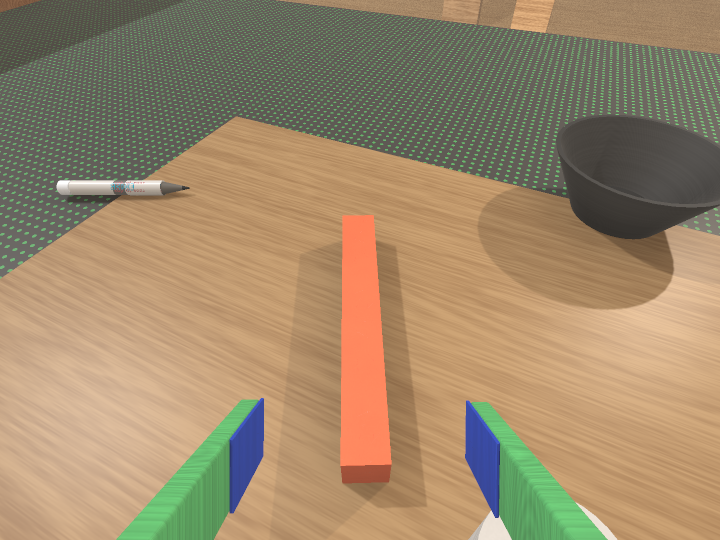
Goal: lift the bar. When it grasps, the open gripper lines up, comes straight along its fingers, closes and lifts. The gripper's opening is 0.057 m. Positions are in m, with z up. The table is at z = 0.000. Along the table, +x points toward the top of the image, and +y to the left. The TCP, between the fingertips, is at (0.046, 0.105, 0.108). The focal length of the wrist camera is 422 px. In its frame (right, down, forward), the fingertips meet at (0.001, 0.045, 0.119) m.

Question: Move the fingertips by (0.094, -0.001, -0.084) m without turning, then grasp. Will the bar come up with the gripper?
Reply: Yes.
